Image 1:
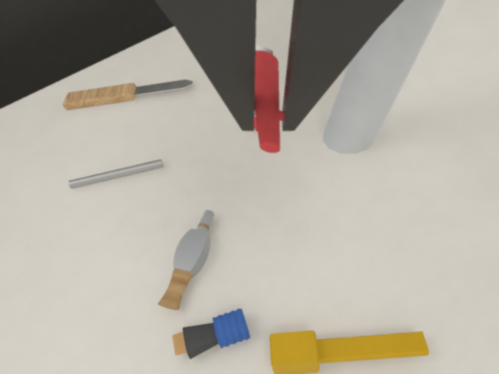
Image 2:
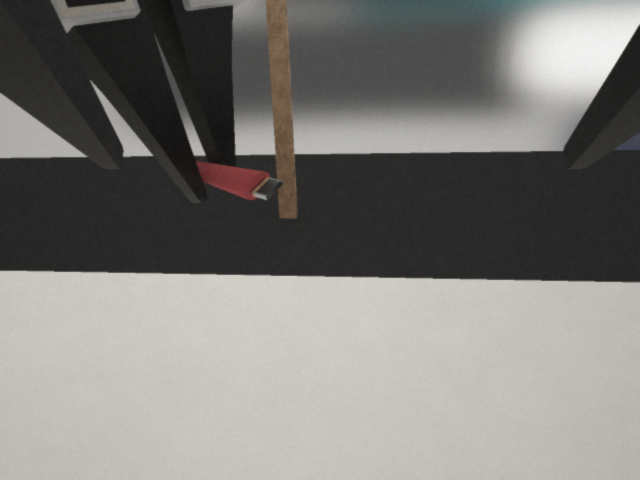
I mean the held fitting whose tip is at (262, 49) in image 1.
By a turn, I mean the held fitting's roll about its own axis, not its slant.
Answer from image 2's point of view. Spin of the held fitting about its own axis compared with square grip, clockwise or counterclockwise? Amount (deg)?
21° counterclockwise
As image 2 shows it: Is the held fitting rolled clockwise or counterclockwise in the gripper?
Counterclockwise
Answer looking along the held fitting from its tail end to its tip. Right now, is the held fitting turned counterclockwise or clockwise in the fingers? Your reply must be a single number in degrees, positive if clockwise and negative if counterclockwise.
21
